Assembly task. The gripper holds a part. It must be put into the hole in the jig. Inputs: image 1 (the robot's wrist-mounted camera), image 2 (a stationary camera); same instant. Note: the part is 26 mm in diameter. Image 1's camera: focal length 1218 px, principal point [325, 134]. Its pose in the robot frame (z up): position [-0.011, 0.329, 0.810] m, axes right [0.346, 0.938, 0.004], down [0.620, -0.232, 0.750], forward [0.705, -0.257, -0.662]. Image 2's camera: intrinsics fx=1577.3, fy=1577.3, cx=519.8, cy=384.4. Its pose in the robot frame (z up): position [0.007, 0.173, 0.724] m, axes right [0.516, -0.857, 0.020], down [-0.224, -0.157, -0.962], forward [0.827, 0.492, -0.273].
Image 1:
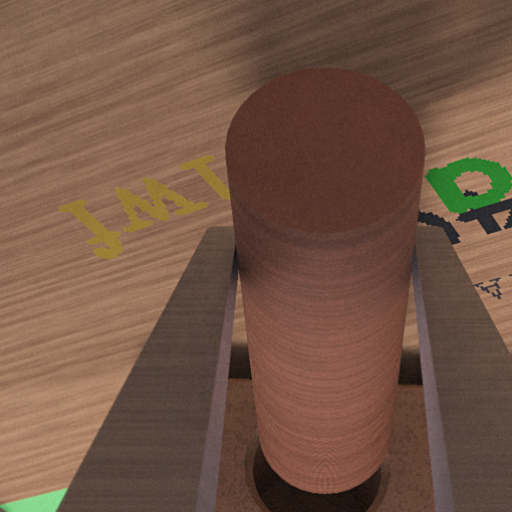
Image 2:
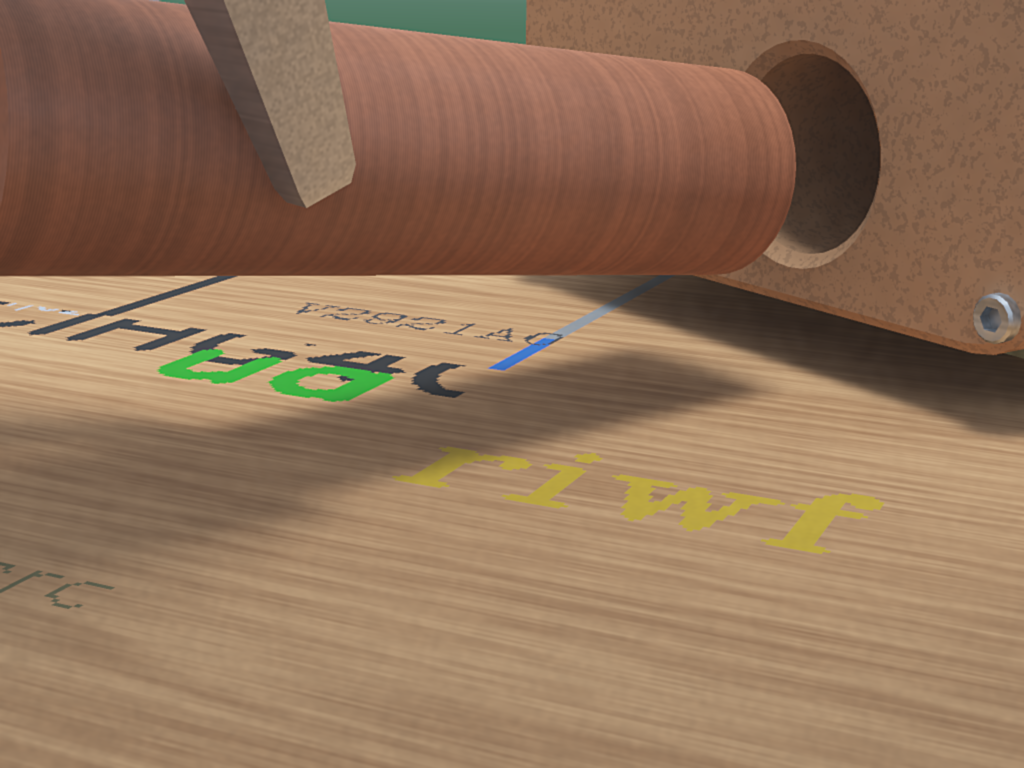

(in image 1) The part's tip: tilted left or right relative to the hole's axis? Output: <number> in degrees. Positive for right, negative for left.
3.4
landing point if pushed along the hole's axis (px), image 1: [320, 459]
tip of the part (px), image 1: [325, 427]
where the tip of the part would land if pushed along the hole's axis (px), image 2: [793, 166]
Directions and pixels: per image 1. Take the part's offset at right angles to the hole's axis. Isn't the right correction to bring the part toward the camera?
Yes
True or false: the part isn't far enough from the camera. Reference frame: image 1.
False
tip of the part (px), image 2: [717, 172]
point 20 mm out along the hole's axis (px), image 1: [325, 417]
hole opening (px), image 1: [317, 465]
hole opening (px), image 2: [796, 155]
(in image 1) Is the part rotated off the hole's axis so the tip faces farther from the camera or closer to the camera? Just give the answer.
farther
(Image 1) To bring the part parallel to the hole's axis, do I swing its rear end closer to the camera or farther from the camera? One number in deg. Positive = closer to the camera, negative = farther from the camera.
-7.1
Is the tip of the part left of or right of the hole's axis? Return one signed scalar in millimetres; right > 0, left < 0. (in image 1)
0.3
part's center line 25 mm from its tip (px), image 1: [325, 375]
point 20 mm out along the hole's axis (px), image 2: [679, 165]
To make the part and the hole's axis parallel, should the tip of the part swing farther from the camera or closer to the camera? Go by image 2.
closer
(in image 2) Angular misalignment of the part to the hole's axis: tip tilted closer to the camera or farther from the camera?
farther
